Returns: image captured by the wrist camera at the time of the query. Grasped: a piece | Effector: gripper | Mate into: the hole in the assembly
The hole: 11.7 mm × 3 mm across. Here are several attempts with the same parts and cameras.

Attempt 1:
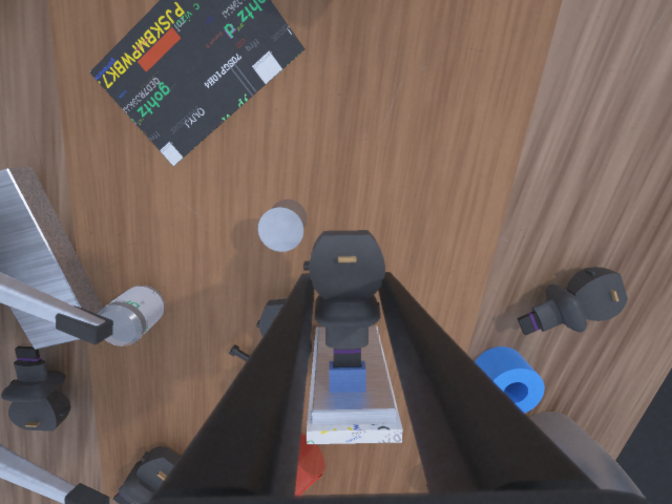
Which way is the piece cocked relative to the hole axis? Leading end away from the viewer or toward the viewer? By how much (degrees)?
0°
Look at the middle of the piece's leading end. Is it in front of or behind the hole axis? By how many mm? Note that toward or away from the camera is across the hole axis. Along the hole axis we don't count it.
0.0 mm
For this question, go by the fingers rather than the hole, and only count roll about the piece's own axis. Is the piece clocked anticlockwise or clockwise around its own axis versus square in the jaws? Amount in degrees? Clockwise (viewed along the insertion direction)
0°

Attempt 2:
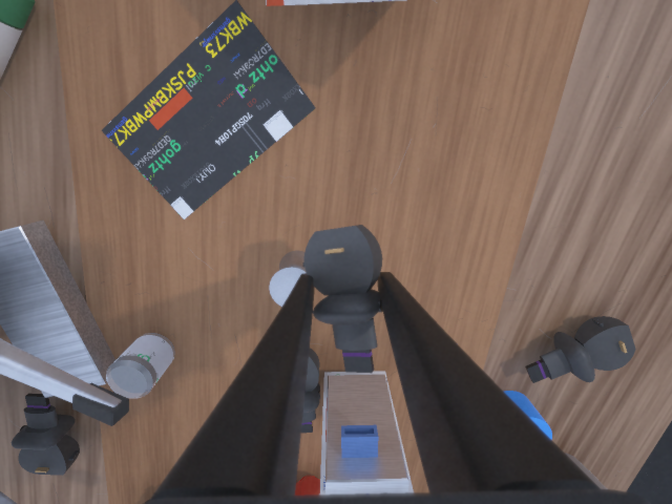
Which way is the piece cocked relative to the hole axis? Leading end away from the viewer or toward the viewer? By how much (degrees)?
toward, 13°
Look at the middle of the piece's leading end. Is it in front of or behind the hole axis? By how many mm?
in front, 0.2 mm
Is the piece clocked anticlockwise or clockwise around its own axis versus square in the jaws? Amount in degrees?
clockwise, 24°

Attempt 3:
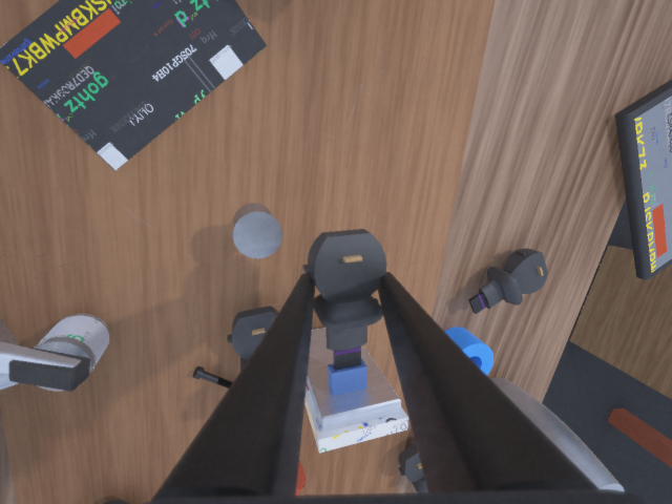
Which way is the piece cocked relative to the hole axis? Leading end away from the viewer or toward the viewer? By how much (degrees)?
0°
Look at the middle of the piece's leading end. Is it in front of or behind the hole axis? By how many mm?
behind, 0.1 mm
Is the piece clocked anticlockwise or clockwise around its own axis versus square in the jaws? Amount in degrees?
anticlockwise, 16°

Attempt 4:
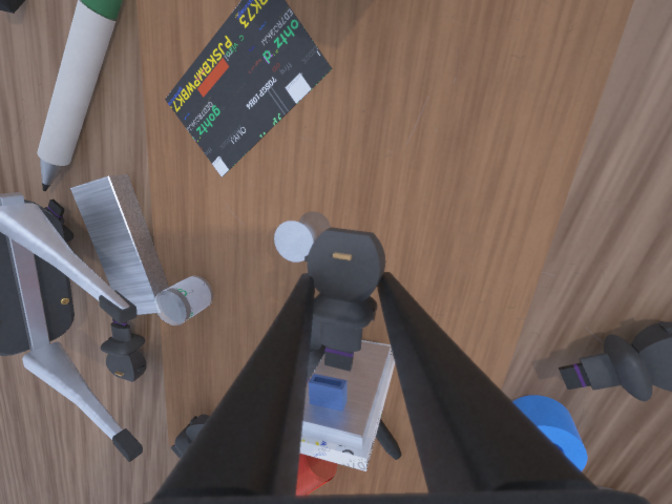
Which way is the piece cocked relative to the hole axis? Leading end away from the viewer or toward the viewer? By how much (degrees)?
toward, 3°
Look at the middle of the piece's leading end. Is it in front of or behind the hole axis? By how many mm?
in front, 2.2 mm
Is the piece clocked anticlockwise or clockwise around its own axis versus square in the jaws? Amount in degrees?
clockwise, 18°

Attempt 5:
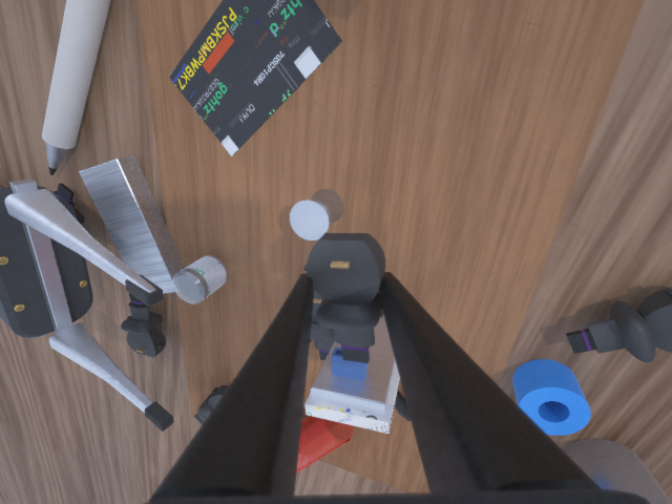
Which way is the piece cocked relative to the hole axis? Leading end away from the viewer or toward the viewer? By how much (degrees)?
away, 1°
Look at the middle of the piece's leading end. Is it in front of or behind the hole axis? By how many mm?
in front, 6.6 mm
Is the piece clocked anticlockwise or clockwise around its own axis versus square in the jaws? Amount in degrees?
clockwise, 18°

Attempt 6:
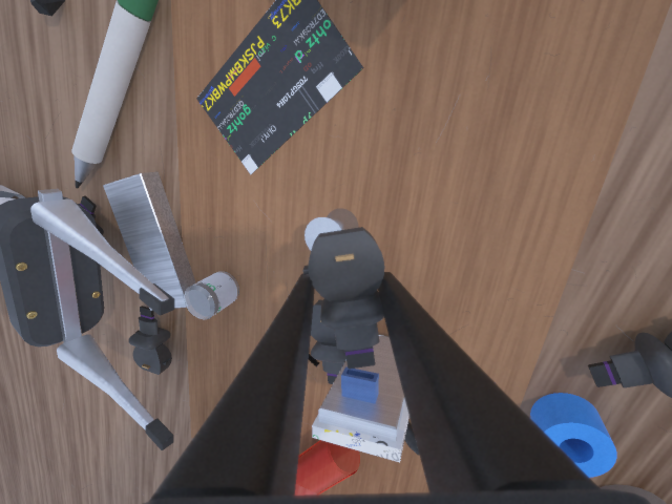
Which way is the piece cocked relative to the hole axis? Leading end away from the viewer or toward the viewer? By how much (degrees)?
toward, 2°
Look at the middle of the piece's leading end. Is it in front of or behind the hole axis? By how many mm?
in front, 5.0 mm
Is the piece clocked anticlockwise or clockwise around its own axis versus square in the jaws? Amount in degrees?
0°
